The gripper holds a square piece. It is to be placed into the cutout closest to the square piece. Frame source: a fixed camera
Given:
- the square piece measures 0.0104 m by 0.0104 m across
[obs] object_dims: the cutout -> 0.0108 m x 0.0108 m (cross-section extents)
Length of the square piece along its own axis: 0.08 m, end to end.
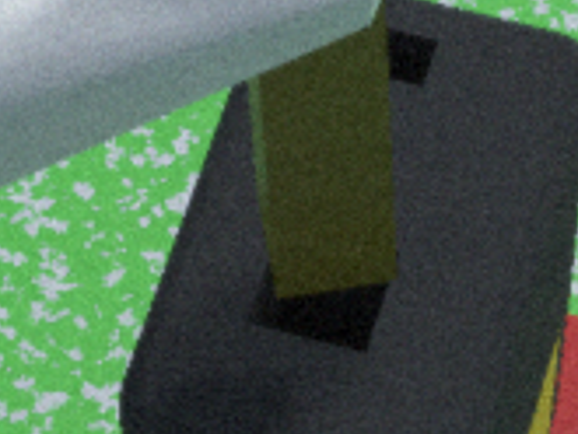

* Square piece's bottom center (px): (327, 239)

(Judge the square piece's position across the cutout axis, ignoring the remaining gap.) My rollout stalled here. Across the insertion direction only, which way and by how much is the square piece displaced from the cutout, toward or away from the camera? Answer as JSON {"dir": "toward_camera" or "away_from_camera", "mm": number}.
{"dir": "toward_camera", "mm": 0.9}

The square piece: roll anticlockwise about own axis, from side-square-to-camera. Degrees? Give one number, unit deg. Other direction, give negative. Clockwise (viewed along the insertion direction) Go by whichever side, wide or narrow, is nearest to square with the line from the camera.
6

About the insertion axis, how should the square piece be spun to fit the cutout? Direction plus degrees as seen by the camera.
CW 26°

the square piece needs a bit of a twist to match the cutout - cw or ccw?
cw
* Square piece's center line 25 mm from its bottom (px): (315, 66)
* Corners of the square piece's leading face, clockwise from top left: (257, 199), (376, 180), (397, 279), (276, 299)
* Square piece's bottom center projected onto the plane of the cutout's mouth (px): (325, 296)
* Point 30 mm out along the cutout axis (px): (328, 90)
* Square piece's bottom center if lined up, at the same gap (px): (324, 230)
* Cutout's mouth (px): (323, 287)
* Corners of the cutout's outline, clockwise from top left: (281, 223), (399, 252), (365, 353), (246, 322)
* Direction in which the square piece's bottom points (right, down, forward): [0.03, 0.62, 0.78]
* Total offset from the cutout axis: 1.0 mm
